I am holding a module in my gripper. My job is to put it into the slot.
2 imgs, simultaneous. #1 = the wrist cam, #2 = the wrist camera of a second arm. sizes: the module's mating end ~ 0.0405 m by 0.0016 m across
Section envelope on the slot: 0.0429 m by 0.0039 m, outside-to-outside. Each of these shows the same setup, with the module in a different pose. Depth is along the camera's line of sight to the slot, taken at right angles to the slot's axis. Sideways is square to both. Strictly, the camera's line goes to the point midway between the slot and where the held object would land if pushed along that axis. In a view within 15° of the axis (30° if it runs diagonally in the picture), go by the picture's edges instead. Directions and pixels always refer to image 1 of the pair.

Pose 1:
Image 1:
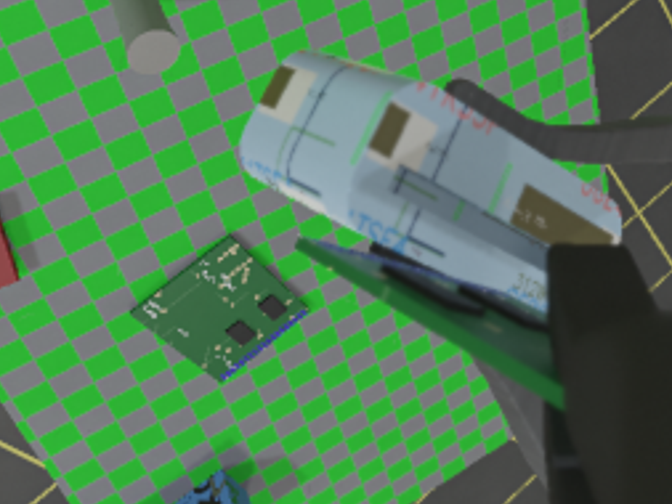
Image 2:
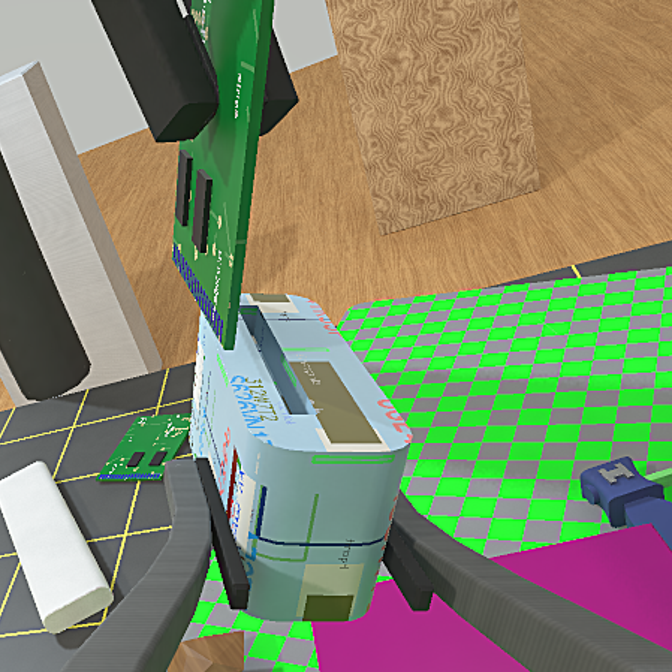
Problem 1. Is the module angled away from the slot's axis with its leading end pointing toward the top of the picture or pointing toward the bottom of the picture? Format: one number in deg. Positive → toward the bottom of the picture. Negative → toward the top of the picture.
-1
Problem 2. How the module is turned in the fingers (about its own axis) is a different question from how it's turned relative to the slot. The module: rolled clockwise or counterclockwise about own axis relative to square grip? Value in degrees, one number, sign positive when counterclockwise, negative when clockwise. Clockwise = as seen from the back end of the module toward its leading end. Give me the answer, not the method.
-26
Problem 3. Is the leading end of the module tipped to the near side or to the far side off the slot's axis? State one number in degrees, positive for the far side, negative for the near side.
-3
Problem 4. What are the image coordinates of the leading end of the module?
(409, 271)
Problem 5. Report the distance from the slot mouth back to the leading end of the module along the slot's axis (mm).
3.3 mm

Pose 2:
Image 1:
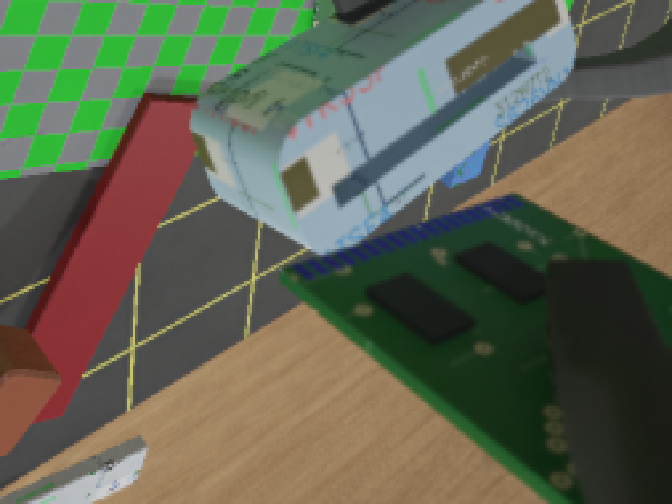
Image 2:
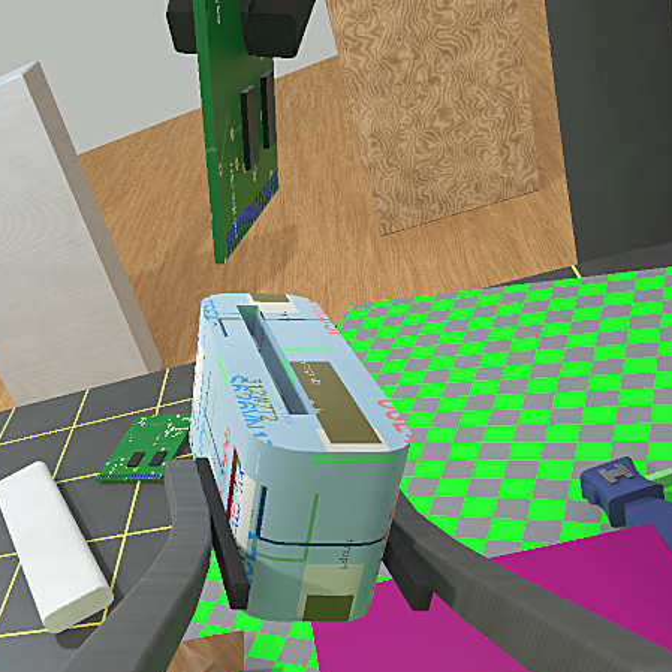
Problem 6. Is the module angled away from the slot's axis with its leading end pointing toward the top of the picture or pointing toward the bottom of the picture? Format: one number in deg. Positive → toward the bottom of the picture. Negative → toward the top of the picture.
-6
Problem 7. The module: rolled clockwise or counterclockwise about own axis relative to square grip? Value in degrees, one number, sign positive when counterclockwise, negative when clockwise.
0
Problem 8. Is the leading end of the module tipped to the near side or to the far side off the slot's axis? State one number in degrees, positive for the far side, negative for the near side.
-8
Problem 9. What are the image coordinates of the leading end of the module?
(408, 230)
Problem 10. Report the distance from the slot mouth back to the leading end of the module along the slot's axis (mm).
15.2 mm

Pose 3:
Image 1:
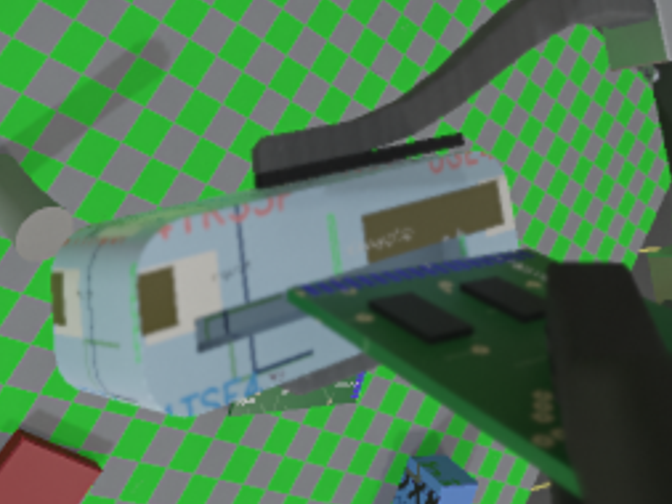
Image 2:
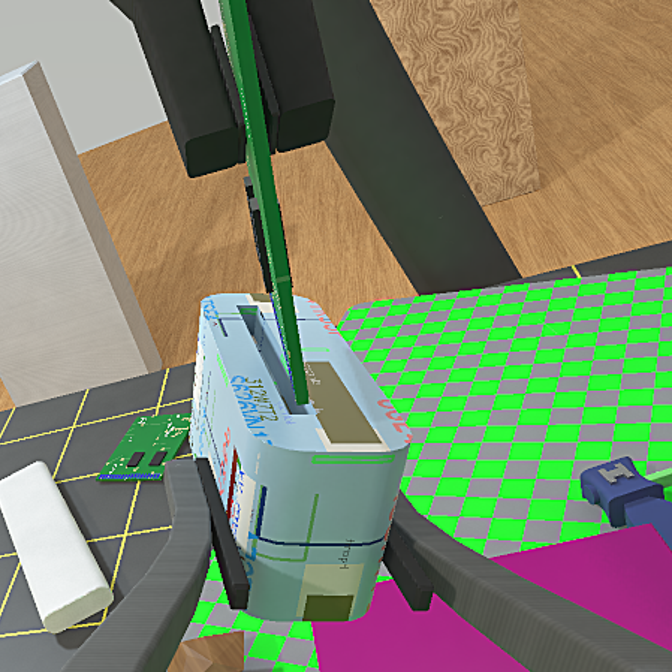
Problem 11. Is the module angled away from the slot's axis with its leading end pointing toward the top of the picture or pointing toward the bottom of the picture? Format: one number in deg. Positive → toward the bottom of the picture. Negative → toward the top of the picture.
-16
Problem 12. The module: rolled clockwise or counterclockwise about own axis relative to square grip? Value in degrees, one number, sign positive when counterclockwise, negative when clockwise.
-7
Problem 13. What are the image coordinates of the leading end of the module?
(418, 270)
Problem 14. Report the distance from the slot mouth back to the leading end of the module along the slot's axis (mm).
4.9 mm

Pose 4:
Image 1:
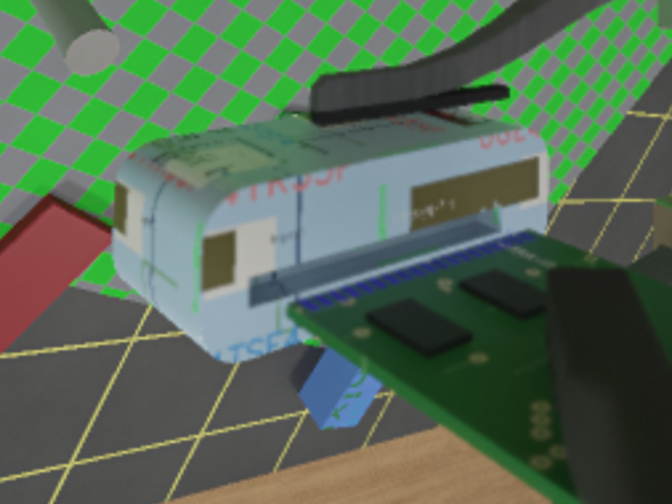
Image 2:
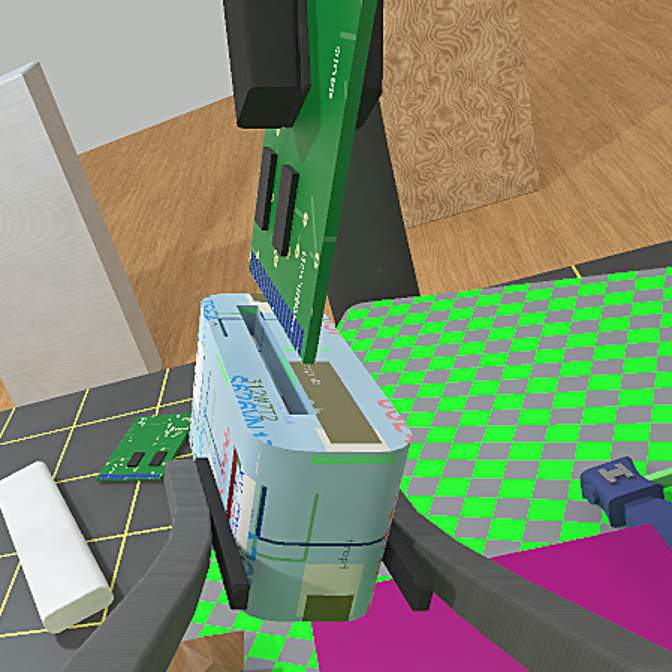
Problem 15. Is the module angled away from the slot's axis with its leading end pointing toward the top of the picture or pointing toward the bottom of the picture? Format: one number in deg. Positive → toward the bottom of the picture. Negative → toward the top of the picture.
0
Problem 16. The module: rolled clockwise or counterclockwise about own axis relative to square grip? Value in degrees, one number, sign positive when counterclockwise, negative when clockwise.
0
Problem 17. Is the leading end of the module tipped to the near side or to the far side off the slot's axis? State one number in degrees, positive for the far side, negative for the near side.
0
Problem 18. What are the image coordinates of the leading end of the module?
(418, 267)
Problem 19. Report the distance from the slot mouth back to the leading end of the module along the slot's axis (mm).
6.8 mm

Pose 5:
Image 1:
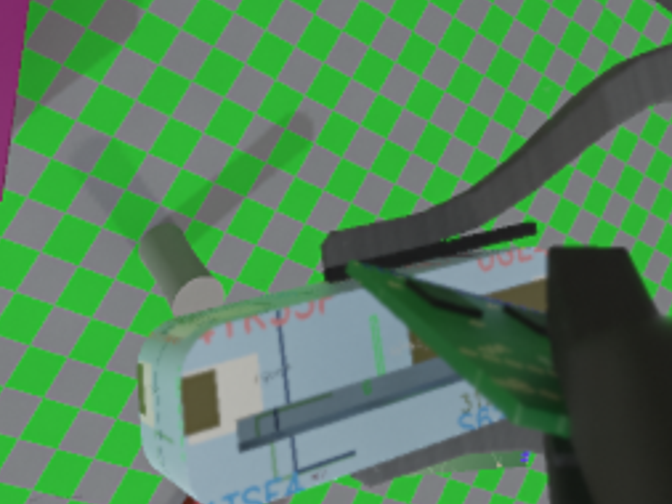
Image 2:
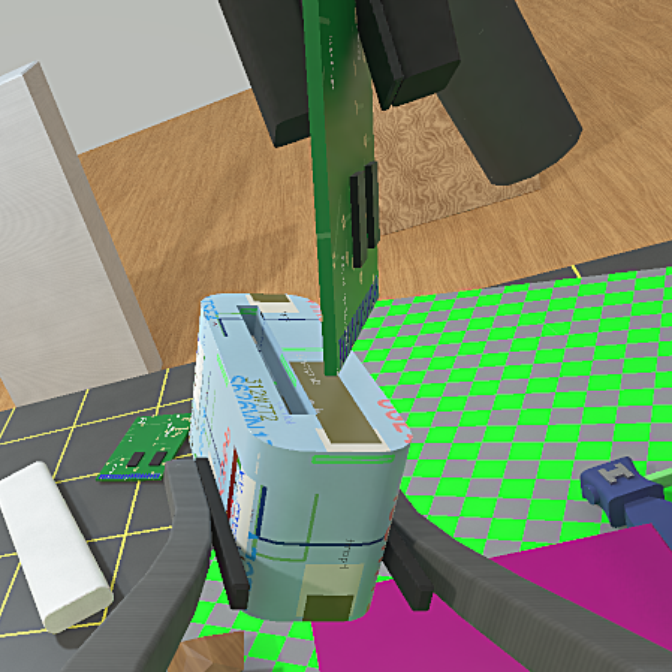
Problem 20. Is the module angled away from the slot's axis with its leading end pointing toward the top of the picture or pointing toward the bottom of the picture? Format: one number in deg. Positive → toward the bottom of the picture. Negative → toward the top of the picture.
-12
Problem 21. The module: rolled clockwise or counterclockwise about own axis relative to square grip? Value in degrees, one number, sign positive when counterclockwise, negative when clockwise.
-21
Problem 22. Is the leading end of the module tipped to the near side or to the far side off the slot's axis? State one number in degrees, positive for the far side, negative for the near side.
5
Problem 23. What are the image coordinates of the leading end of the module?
(481, 301)
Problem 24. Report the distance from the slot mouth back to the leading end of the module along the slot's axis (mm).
8.2 mm
